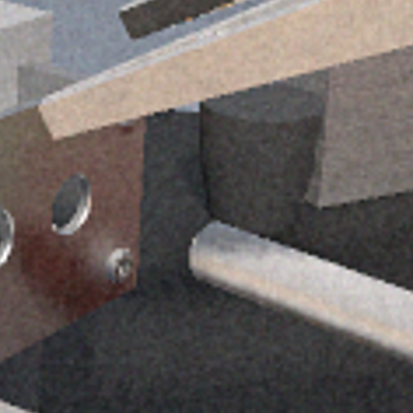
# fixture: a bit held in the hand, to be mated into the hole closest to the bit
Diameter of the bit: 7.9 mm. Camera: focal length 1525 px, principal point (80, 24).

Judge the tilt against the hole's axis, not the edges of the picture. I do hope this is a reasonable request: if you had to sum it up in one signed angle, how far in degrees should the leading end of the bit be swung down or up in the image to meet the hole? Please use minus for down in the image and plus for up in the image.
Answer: -2°

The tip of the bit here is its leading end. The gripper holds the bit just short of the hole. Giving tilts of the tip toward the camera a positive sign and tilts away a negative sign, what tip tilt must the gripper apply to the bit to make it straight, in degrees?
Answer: +3°

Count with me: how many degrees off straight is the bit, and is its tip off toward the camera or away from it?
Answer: 3 degrees, away from the camera.

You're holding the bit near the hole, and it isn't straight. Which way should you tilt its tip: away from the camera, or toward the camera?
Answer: toward
